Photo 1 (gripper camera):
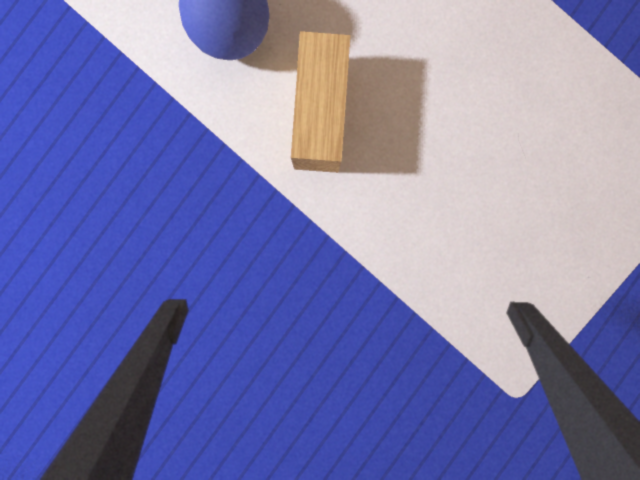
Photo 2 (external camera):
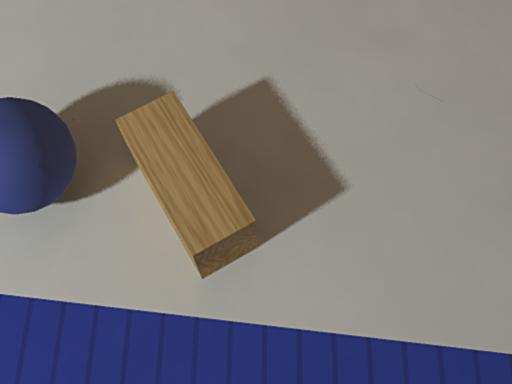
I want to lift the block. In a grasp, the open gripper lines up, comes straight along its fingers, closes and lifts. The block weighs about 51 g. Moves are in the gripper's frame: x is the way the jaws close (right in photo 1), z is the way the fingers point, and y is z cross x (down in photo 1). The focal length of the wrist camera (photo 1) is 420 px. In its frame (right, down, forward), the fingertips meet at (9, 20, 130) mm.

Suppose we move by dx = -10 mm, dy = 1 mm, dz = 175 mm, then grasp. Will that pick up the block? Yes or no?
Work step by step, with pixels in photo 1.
Open fingertips: (242, 121) and (393, 123)
Their height above the table: 9 mm
Way in: clear.
The fingers overlap it by 37 mm from their tips.
Width at the pads: 30 mm
Once gripped, the pads press on it head-on.
Weight: about 51 g
Center of mass: (320, 107)
The pads can hold that.
Answer: Yes

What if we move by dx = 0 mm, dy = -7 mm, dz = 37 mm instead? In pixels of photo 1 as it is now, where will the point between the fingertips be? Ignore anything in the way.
(343, 223)

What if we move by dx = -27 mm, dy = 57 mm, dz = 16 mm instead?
(275, 379)

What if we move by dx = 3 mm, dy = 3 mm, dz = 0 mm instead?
(357, 312)

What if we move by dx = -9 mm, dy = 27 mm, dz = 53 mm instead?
(318, 269)

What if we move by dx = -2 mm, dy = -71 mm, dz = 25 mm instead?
(348, 41)

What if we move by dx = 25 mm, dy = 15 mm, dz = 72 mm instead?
(389, 224)

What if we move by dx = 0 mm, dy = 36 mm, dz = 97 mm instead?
(334, 231)

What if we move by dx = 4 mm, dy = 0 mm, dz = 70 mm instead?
(348, 197)
